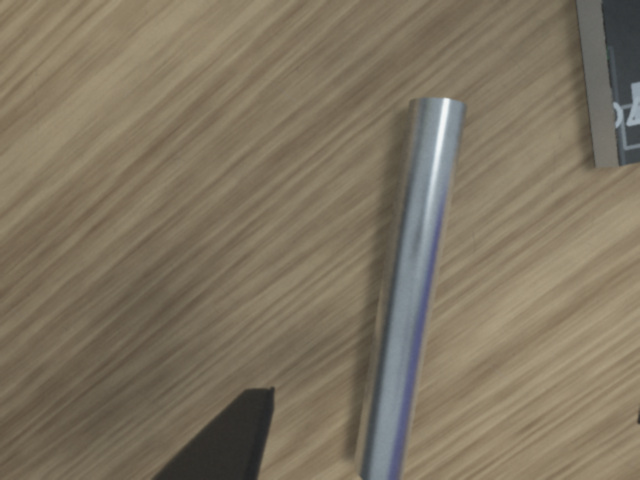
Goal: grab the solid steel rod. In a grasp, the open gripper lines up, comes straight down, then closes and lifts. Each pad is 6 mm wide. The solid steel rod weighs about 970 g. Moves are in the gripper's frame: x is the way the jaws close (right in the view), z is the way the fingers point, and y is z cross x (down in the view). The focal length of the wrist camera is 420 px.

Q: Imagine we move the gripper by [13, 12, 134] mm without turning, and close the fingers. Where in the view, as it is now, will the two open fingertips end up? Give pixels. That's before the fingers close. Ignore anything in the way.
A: [330, 292] and [480, 297]

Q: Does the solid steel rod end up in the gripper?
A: Yes

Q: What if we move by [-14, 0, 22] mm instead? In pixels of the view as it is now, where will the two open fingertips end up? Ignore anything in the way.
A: [234, 356] and [528, 366]

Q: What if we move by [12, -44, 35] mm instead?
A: [332, 196] and [612, 204]

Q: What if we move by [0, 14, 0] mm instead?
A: [274, 456] and [629, 470]

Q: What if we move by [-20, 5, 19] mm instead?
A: [209, 377] and [508, 388]

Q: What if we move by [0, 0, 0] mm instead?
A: [275, 397] and [639, 411]

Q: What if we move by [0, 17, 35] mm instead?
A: [288, 392] and [549, 401]
